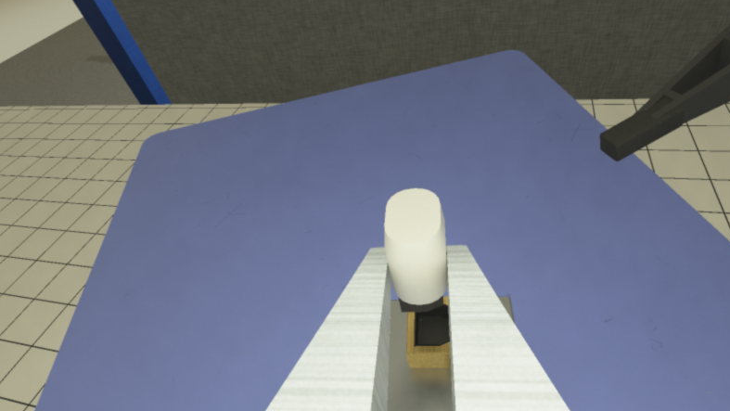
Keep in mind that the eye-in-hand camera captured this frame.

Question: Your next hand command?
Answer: Shift the held connector 3 mm right and 1 mm toward the camera. Then slide it straight in.

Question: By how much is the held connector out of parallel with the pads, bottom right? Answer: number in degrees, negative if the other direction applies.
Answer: 2

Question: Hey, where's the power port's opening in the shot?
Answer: (434, 323)

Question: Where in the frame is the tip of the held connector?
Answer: (422, 290)

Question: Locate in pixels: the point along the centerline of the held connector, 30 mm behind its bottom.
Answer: (413, 220)

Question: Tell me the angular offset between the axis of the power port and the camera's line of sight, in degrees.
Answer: 31°

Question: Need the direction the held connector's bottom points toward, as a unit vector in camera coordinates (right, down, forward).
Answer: [0.14, 0.66, 0.74]

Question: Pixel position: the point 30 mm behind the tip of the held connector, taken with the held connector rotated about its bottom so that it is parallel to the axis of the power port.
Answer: (413, 220)

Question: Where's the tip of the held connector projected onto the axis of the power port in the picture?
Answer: (431, 292)

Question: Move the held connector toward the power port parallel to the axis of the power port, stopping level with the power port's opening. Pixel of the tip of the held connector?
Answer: (426, 321)

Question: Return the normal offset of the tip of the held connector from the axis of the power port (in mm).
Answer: 3 mm
